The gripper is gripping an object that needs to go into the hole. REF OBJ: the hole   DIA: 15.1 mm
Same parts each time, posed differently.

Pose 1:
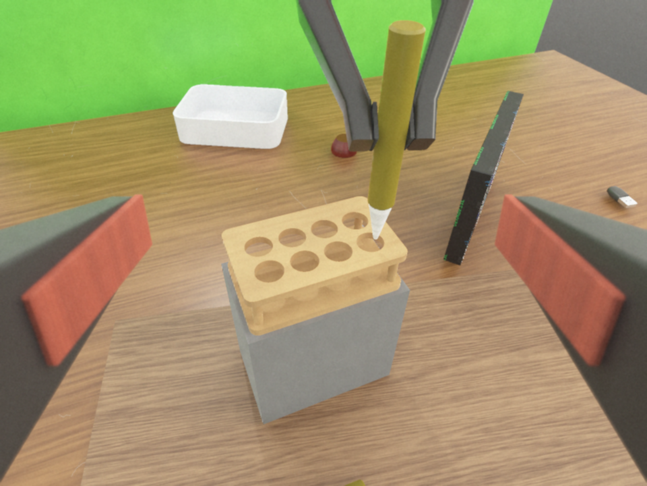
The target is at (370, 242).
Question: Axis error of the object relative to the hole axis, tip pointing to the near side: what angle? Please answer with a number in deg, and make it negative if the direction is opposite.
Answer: 0
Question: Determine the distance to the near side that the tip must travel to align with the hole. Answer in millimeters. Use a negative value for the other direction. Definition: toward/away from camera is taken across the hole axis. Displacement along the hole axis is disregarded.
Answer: -2.9
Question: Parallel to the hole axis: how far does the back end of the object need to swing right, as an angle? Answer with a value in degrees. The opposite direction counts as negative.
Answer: 0
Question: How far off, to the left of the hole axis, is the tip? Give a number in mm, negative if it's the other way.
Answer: -2.4
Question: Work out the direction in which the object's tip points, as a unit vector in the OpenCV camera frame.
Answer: [-0.02, 0.71, 0.70]

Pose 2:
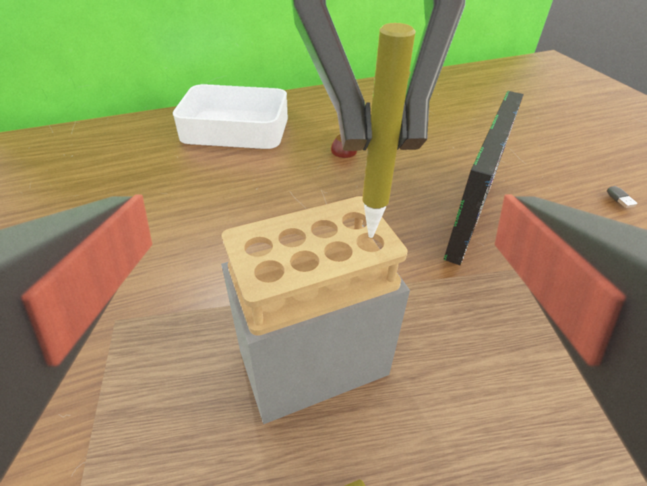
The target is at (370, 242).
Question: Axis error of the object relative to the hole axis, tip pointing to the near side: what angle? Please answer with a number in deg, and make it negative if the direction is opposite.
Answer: 0
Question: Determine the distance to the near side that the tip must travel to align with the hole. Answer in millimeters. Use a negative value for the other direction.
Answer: 0.0
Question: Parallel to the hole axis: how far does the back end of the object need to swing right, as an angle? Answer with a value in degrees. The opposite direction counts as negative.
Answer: 0
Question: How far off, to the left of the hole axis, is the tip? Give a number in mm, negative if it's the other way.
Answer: 0.1
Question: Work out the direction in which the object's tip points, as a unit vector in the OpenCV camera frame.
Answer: [-0.02, 0.72, 0.69]

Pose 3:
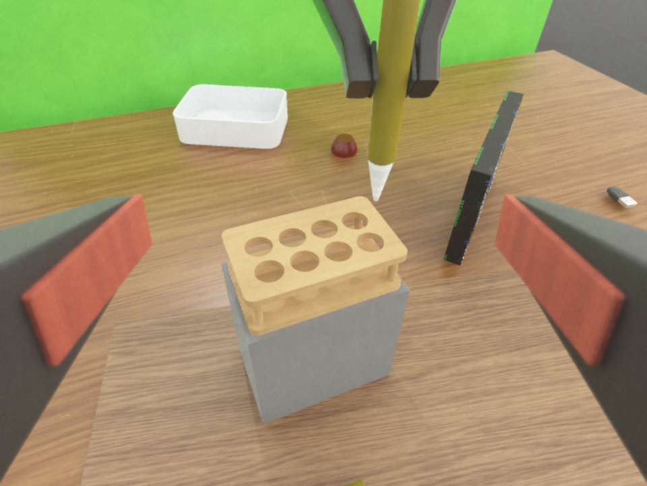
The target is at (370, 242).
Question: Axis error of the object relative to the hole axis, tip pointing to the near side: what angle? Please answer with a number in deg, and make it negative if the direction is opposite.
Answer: 0
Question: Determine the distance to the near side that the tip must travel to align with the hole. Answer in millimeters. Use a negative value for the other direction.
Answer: 0.0
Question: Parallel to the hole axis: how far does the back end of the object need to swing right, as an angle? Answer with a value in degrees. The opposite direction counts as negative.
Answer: 0
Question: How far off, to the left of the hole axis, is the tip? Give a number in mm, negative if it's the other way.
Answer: 0.0
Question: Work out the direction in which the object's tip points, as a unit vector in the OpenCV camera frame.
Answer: [-0.02, 0.72, 0.69]

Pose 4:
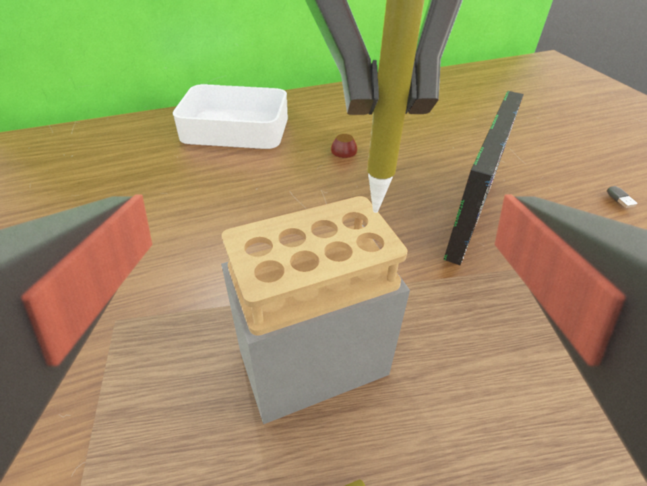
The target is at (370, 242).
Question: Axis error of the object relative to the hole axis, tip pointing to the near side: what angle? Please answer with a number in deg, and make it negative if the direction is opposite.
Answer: 0
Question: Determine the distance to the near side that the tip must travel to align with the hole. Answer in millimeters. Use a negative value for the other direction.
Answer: -0.8
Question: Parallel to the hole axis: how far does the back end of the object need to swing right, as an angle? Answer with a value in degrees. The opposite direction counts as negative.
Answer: 0
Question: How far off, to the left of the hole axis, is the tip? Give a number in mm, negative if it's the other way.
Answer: -0.6
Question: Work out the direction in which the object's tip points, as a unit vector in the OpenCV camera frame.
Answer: [-0.02, 0.72, 0.70]

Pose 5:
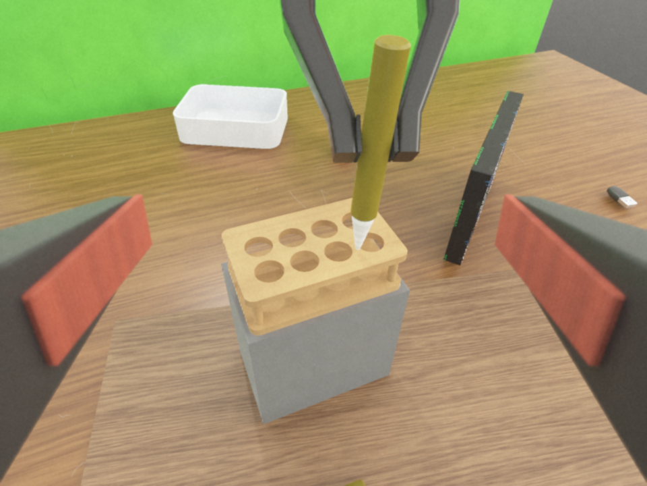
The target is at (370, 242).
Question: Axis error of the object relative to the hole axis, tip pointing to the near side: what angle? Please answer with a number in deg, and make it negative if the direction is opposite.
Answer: 1
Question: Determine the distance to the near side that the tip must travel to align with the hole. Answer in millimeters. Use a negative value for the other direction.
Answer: -8.2
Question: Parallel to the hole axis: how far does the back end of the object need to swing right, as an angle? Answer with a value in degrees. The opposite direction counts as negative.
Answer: -3
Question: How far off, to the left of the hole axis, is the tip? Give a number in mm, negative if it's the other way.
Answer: 6.2
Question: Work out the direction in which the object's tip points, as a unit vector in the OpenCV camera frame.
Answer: [-0.07, 0.72, 0.69]

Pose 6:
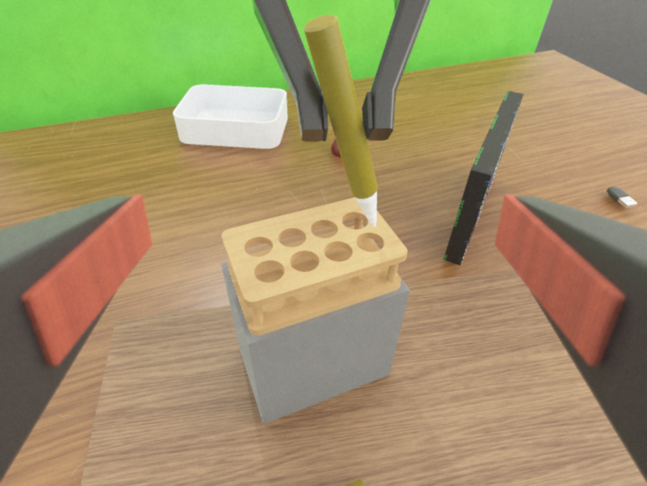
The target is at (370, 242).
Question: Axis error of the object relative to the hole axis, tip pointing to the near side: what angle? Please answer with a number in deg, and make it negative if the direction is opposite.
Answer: -3
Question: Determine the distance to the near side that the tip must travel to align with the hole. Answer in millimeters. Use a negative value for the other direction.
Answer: 2.7
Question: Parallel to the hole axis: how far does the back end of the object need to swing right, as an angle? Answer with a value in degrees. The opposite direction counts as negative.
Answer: 16
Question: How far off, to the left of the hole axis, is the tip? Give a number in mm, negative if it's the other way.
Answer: -0.8
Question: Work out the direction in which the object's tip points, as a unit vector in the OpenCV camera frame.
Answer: [0.27, 0.69, 0.67]

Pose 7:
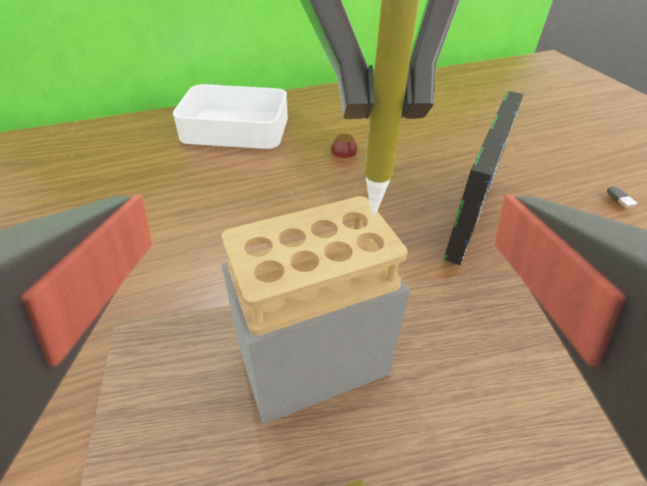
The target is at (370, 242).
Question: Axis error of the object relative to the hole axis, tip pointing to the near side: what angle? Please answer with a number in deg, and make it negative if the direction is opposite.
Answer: 0
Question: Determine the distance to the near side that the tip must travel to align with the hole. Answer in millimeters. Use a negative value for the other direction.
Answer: -0.2
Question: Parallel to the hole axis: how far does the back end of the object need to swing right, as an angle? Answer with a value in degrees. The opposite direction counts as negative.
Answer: 0
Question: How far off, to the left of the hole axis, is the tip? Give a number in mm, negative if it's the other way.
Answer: 0.3
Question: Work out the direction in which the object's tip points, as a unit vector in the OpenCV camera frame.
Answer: [-0.01, 0.72, 0.70]

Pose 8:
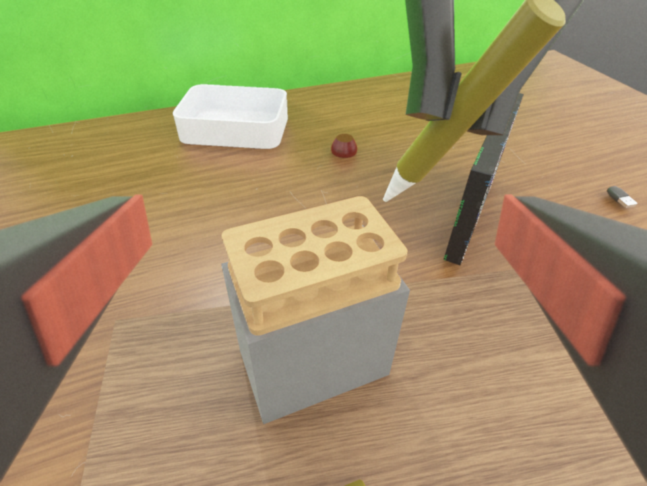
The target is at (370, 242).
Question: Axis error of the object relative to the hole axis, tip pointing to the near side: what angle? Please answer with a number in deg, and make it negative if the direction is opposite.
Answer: -14
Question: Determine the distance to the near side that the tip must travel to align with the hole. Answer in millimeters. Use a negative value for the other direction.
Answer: -1.0
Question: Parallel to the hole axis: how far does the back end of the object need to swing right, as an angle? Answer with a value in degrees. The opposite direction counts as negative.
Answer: -21
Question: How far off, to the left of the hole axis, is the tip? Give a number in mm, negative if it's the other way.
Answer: -4.6
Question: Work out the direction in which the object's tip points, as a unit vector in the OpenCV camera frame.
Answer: [-0.33, 0.44, 0.84]
